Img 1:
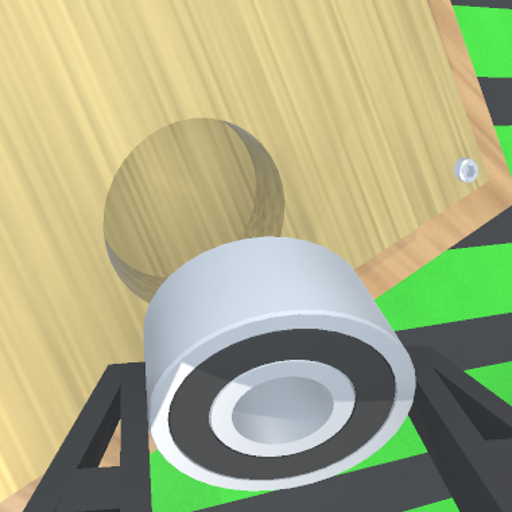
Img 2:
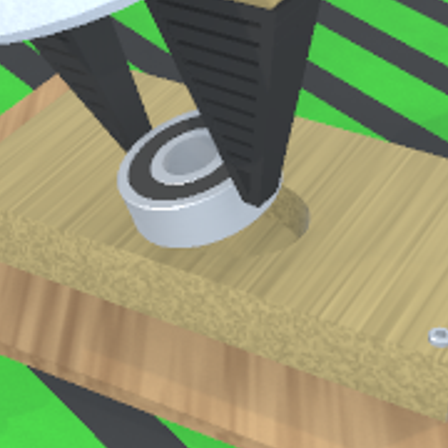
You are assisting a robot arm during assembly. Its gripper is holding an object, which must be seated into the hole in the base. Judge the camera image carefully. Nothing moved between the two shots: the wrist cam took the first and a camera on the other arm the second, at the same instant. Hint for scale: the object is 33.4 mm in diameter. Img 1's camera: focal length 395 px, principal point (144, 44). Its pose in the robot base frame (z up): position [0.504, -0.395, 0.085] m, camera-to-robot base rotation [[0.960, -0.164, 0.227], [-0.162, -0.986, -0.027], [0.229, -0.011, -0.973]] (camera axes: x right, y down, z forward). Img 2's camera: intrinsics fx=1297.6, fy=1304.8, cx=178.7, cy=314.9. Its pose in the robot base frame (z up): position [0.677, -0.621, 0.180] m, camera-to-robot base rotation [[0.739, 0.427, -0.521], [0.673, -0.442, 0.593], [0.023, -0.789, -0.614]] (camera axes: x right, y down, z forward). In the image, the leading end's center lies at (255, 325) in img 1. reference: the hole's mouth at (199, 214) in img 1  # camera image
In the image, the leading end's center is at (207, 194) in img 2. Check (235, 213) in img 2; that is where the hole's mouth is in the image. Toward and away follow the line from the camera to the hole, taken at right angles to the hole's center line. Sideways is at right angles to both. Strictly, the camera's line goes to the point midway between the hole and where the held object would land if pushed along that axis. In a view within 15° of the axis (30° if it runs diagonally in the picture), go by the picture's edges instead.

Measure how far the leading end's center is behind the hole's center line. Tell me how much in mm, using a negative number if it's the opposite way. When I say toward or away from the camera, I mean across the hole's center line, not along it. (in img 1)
+12
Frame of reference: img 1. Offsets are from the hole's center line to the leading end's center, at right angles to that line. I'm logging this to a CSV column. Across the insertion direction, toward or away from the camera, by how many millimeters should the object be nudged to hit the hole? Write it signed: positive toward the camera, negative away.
12
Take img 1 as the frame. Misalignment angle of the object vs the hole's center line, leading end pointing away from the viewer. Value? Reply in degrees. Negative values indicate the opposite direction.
-9
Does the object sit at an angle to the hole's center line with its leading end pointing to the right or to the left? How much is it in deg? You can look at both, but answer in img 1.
right, 20°
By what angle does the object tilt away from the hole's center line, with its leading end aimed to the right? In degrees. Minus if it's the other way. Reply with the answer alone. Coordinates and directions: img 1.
+20
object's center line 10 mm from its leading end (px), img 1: (280, 405)
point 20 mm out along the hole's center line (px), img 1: (256, 278)
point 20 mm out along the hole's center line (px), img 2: (239, 135)
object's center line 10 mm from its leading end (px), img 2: (191, 157)
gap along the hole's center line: 12 mm
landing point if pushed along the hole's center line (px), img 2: (205, 240)
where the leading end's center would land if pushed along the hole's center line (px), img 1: (222, 280)
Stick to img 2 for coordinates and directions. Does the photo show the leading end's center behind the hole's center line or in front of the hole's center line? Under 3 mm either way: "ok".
in front
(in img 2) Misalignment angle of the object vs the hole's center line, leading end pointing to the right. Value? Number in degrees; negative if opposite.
+21
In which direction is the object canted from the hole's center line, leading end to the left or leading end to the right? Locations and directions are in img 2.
right
